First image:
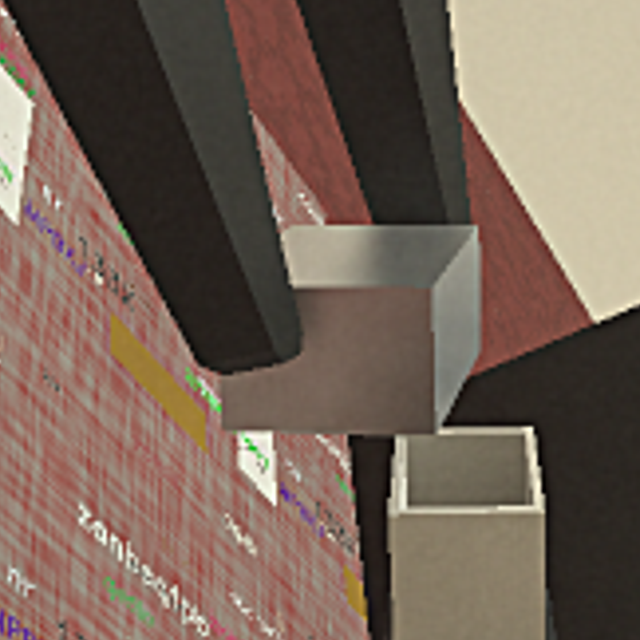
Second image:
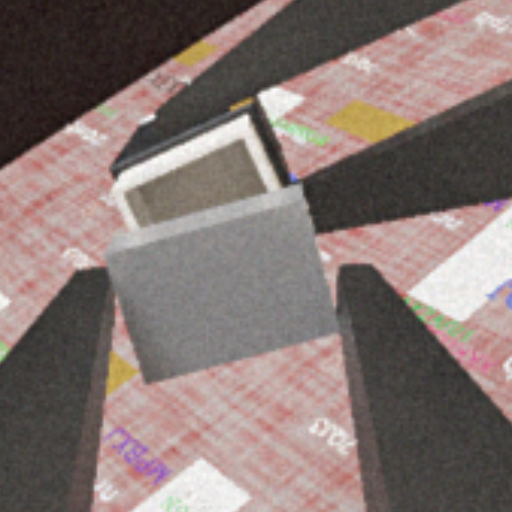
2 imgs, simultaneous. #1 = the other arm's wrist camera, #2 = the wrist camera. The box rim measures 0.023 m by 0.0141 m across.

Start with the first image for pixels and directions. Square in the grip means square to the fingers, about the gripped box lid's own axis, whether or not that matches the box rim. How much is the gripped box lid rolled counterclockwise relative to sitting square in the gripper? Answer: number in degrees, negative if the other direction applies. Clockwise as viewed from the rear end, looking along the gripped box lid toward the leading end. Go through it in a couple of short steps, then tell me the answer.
Across its leading end, its midline runs from (263, 388) to (460, 392)
Square in the fingers, that would run from (273, 380) to (452, 400)
So it's rolled about 16° counterclockwise
Answer: +16
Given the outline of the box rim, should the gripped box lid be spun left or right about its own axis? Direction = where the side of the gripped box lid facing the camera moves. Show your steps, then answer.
Across its leading end, its midline runs from (263, 388) to (460, 392)
Matched to the box rim, that would run from (260, 392) to (461, 387)
So it's rolled about 9° left
Answer: Right
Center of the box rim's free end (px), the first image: (465, 468)
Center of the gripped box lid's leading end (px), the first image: (360, 390)
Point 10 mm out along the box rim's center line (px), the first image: (463, 369)
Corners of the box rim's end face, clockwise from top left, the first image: (396, 430), (532, 427), (544, 511), (388, 514)
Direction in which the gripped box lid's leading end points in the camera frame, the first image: [0.01, 0.93, 0.38]
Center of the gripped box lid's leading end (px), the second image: (225, 271)
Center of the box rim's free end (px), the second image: (199, 201)
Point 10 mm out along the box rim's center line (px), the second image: (197, 213)
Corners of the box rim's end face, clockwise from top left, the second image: (111, 191), (249, 127), (288, 211), (151, 274)
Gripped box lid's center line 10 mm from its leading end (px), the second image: (223, 288)
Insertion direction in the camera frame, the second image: [0.00, -0.12, 0.99]
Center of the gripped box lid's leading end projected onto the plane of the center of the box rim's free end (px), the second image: (226, 259)
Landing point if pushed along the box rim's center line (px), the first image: (364, 469)
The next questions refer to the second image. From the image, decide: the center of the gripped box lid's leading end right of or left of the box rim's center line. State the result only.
Right
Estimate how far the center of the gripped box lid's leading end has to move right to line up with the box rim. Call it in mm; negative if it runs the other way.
-4.0
